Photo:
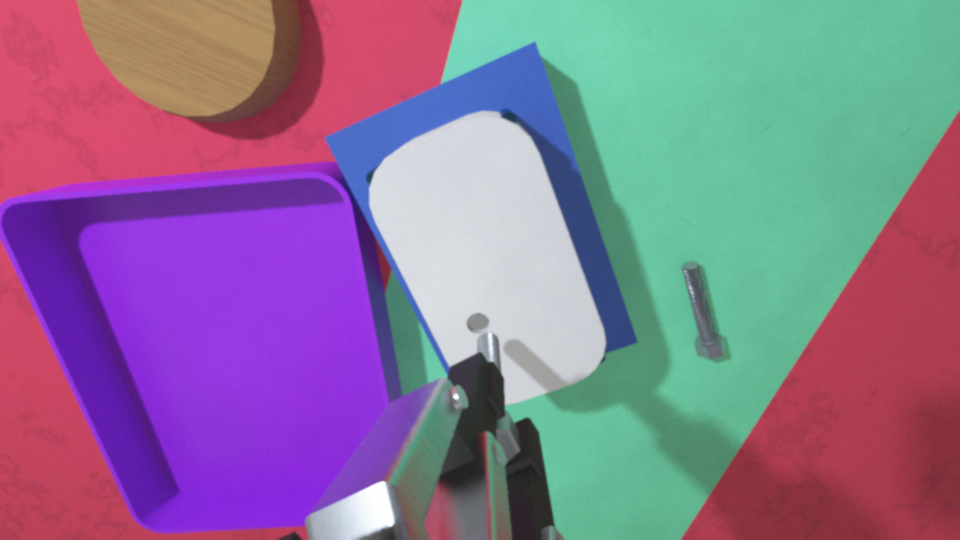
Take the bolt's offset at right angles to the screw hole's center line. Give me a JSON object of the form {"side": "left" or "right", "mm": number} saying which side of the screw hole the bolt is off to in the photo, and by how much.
{"side": "right", "mm": 3.6}
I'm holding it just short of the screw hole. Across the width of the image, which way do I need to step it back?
To the left.
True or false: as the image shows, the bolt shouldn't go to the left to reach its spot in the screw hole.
False
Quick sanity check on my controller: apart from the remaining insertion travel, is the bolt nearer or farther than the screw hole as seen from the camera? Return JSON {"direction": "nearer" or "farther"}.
{"direction": "farther"}
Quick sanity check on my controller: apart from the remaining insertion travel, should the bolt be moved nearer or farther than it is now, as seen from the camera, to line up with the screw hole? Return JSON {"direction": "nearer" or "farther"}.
{"direction": "nearer"}
